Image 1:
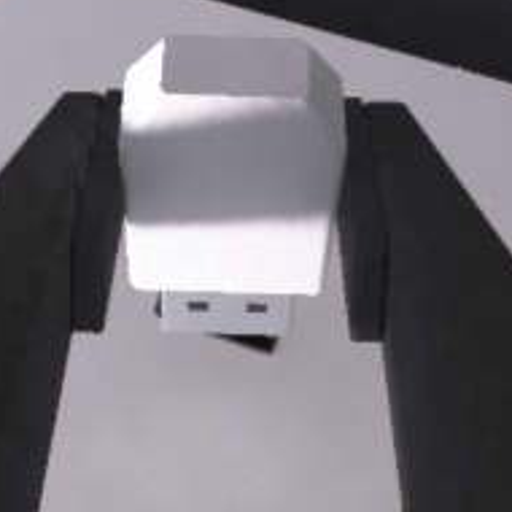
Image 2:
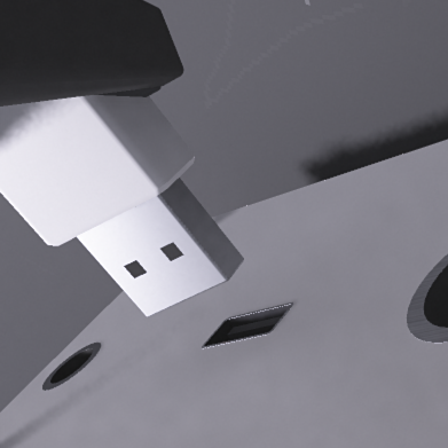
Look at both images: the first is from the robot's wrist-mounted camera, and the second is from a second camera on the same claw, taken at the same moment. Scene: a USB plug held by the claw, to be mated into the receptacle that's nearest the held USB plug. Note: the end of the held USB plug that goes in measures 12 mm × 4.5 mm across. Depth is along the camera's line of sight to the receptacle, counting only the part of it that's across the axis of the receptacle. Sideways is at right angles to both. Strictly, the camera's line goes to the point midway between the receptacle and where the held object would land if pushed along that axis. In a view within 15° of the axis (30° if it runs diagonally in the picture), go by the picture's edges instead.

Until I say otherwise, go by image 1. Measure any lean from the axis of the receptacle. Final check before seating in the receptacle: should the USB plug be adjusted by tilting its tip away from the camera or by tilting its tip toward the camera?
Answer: It should be adjusted by tilting its tip 3° away from the camera.
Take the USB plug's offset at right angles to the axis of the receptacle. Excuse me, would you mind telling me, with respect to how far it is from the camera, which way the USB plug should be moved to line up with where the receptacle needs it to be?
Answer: Farther from the camera
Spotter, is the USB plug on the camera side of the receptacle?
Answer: Yes
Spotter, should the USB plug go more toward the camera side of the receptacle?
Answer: No
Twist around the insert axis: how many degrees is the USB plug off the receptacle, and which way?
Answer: 16°, counterclockwise
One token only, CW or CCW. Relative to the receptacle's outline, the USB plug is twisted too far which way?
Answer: CCW
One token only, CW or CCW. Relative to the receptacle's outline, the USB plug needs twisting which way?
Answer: CW
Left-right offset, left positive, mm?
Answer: -0.7 mm
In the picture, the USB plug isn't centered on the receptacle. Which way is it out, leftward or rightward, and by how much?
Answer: Rightward, 0.7 mm
